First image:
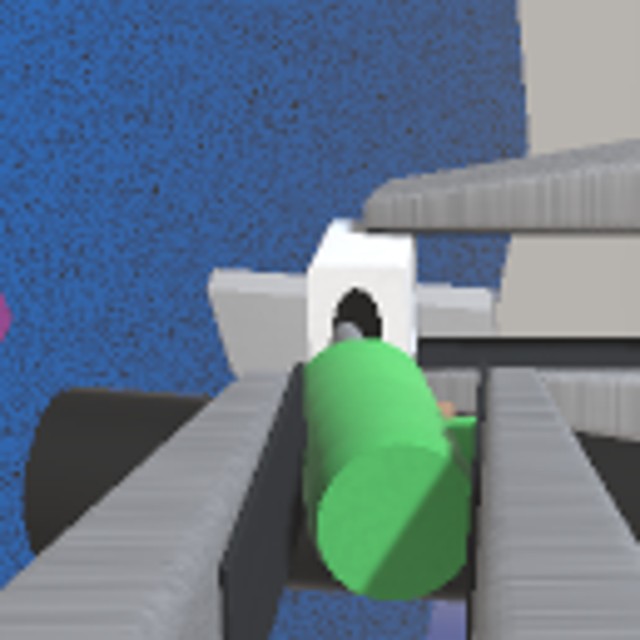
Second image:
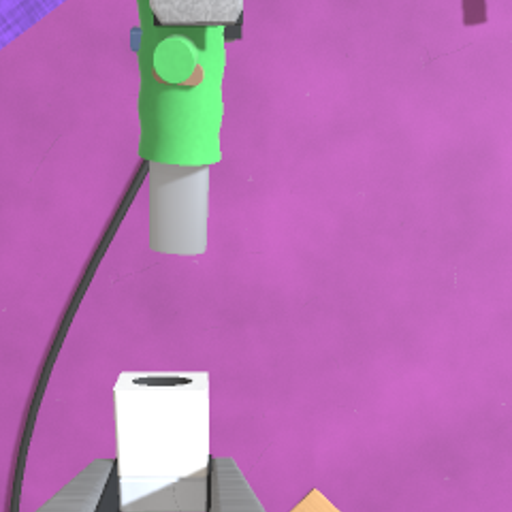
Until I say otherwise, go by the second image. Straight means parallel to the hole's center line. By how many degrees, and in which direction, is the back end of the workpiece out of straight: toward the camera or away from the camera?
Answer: 10.4°, toward the camera
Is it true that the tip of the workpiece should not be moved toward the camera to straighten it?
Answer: No
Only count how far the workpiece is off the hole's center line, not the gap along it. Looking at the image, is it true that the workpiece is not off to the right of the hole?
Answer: No
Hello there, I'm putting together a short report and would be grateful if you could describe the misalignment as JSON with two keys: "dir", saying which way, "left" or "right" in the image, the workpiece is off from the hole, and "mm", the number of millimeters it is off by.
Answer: {"dir": "right", "mm": 3.2}
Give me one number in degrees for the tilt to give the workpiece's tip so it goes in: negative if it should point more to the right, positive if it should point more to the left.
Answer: -2.3°
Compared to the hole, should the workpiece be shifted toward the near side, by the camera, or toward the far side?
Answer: Toward the far side, 1.5 mm.
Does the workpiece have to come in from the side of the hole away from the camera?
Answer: No
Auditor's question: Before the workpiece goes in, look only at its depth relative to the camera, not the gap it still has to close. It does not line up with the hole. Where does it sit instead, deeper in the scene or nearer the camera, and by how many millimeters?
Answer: Nearer the camera, 1.5 mm
